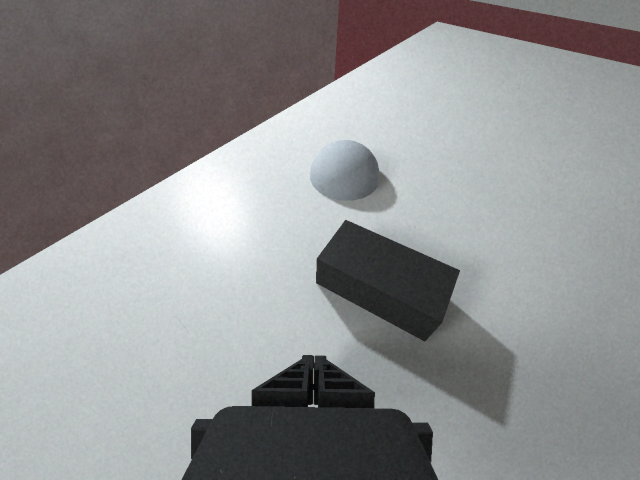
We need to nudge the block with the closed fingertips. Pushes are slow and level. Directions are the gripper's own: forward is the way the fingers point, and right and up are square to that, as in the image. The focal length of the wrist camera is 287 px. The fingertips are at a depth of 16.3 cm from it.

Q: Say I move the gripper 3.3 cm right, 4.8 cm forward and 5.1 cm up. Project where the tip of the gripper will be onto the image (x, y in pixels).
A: (361, 269)

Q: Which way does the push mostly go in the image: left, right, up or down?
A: up

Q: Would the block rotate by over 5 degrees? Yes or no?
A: Yes

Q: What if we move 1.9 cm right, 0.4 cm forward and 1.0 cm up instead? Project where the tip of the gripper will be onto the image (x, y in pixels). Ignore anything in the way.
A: (346, 351)

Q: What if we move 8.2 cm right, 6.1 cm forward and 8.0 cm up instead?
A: (425, 229)
